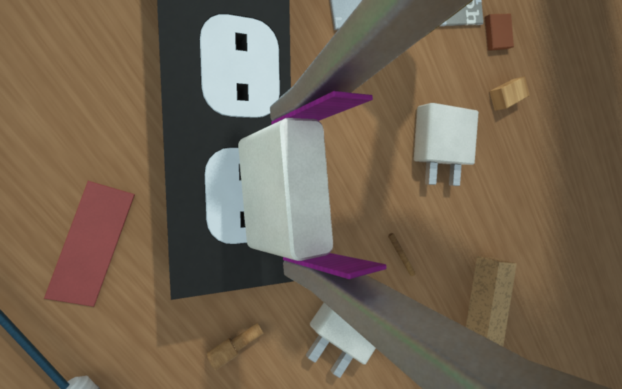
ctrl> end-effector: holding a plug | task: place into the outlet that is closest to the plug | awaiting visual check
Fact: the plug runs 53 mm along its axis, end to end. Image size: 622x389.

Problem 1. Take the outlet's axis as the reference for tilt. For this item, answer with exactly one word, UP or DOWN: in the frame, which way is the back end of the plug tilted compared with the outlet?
UP
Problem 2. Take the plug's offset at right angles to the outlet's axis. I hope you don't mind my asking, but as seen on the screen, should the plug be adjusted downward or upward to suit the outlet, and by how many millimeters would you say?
Downward, 1 mm
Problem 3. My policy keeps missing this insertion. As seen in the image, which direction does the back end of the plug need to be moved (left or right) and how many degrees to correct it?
Left, 9 degrees
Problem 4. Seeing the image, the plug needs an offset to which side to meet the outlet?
The right
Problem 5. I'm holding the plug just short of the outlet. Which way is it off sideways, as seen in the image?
Left.
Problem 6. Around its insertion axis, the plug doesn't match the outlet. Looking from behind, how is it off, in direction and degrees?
Counter-clockwise by 2°
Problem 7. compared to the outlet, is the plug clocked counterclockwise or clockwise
counterclockwise
